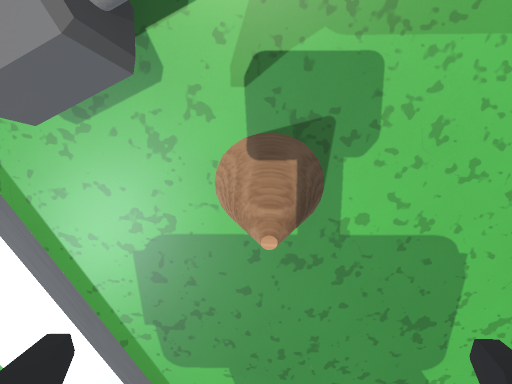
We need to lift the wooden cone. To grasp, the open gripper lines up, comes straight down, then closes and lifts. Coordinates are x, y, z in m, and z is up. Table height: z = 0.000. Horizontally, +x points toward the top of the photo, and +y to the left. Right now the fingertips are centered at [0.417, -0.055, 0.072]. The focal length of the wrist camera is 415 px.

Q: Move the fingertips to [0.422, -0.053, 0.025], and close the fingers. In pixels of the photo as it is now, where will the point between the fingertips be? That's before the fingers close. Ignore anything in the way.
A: [262, 218]

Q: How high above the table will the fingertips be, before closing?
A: 0.025 m

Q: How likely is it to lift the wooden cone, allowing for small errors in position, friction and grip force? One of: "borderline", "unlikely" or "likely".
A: likely

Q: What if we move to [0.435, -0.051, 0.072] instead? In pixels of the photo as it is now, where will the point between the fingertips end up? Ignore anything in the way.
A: [251, 279]
